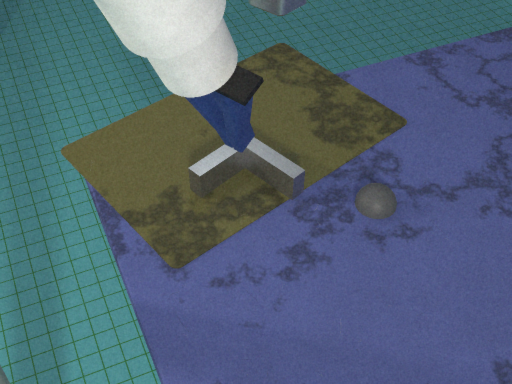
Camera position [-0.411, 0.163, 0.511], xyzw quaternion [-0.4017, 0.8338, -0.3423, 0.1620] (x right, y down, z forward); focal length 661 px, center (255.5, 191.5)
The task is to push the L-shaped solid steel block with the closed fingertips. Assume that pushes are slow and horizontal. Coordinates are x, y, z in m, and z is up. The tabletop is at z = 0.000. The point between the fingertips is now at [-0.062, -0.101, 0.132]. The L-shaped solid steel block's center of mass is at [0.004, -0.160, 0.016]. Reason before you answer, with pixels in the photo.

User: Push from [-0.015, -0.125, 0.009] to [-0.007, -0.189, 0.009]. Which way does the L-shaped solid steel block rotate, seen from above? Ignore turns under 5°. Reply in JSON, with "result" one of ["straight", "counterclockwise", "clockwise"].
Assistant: Center of mass: [246, 166]
Path: [232, 195] to [273, 165]
Looking along the push, its line passes 0.015 m right of the center of mass.
Pushing on the right turns it counterclockwise.
Answer: {"result": "counterclockwise"}
